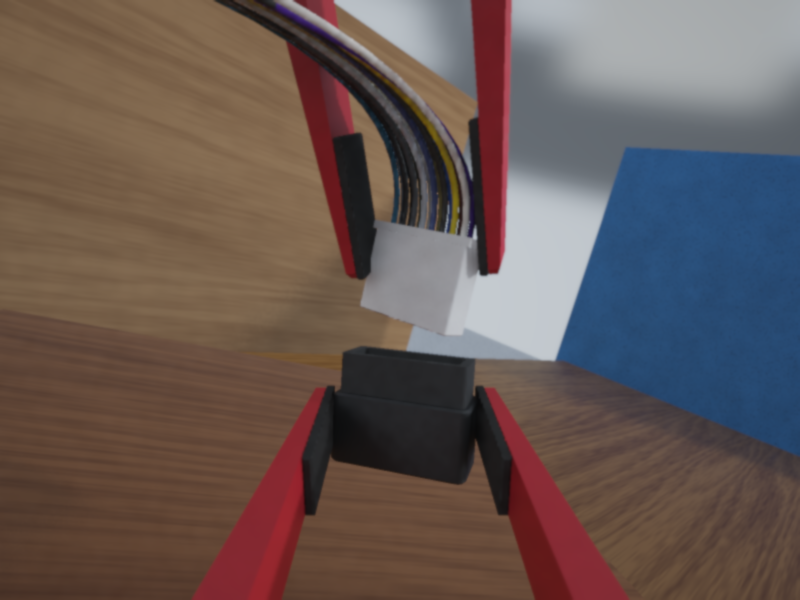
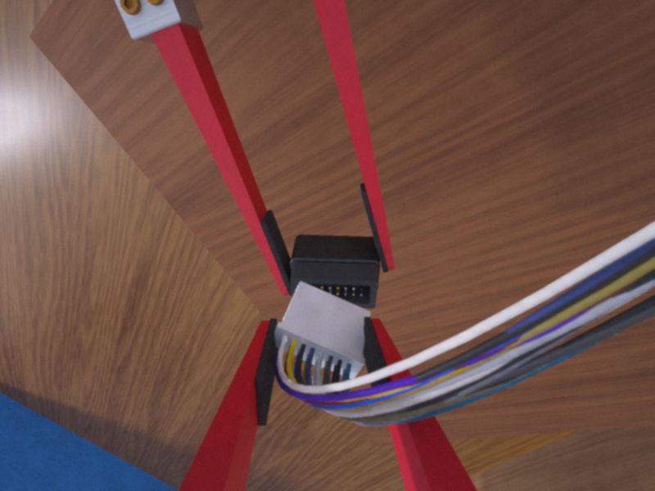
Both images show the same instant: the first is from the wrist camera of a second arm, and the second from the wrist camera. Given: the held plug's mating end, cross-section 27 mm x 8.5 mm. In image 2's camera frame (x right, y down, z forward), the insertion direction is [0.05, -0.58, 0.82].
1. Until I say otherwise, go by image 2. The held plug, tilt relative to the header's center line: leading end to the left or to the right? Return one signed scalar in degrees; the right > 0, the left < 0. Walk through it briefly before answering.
Leading end at (331, 303)
20 mm back along its center line: (317, 347)
If it were straight, that would be at (328, 348)
The difference has a component of 11.1 px to the left
At about 3.23 px/mm, that's 11.1 / 3.23 = 3.4 mm
Its tail end leans asin(3.4 / 20) = 10° that way, so its leading end points to the right
So: 10
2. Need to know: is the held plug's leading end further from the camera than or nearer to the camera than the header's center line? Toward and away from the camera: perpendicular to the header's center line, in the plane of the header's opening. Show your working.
Image 2: leading end at (331, 303), header at (333, 293)
Image 1: leading end at (408, 320), header at (409, 355)
Let g be the gap along the axis, d the offset away from image 2's camera, and s the offset to the right in image 2
s ≈ -0.4 mm
In image 2 it looks 3.5 mm out along the axis: 0.67 g + 0.74 d = 3.5
In image 1 it looks 8.6 mm out along the axis: 0.99 g + 0.16 d + 0.05 s = 8.6
Solving: g = 9.3 mm, d = -3.7 mm
So: Nearer
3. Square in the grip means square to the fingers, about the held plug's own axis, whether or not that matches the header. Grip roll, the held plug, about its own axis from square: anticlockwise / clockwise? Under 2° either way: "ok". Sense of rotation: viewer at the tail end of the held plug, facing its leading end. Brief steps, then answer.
Across its leading end, its midline runs from (296, 288) to (366, 319)
Square in the fingers, that would run from (295, 297) to (370, 310)
So it's rolled about 20° clockwise
So: Clockwise
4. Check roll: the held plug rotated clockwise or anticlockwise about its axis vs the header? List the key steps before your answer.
Across its leading end, its midline runs from (296, 288) to (366, 319)
Matched to the header, that would run from (295, 297) to (370, 309)
So it's rolled about 20° clockwise
So: Clockwise
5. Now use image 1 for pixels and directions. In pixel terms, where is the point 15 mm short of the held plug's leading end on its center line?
(422, 261)
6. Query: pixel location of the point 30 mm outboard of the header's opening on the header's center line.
(417, 238)
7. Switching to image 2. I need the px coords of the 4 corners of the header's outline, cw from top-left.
(296, 283), (371, 285), (369, 304), (297, 301)
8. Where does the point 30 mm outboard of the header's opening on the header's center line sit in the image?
(329, 358)
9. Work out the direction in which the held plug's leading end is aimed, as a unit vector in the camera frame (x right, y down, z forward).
[0.22, -0.56, 0.80]
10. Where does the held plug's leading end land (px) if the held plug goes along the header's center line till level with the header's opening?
(333, 286)
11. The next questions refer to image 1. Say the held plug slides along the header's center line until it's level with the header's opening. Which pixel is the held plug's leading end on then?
(406, 357)
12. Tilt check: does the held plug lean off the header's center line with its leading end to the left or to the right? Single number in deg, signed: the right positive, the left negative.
-9
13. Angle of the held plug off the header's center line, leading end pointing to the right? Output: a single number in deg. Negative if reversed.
-9
